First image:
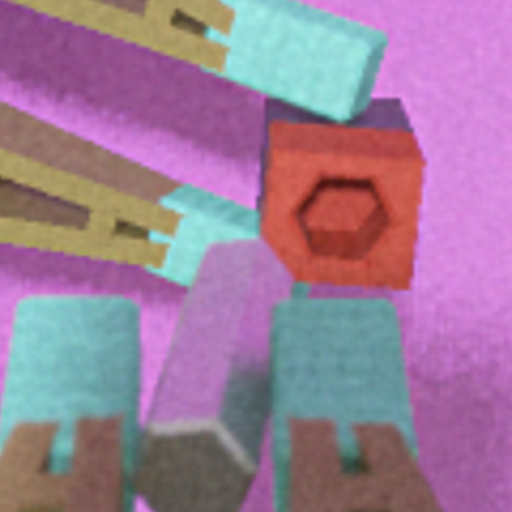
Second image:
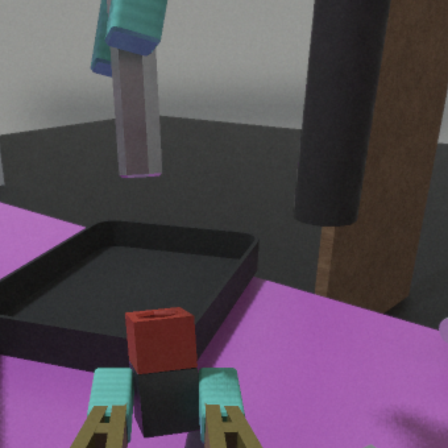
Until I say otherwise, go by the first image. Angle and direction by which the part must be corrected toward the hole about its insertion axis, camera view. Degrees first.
12° clockwise
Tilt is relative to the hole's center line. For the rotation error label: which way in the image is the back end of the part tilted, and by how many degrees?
Left, 5°
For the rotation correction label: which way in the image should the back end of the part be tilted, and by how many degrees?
Right, 5°
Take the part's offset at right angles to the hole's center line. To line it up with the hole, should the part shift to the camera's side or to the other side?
the other side
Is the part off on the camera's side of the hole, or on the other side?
the camera's side
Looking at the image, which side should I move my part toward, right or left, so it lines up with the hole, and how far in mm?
Right, 8.9 mm
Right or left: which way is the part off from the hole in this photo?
It's off to the left.
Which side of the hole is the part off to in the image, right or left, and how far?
Left, 8.9 mm
